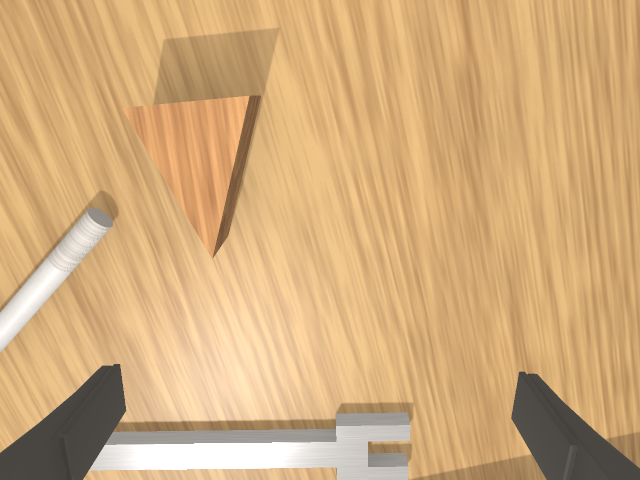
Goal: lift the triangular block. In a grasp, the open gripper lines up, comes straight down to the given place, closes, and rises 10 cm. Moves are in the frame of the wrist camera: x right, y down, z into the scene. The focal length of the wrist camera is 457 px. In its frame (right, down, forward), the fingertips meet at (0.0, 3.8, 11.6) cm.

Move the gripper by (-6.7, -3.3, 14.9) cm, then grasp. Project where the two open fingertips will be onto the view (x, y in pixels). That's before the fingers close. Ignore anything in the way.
(118, 247) and (289, 250)

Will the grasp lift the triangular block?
Yes.

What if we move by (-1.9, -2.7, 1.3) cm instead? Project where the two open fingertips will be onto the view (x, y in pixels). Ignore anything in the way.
(74, 278) and (426, 284)
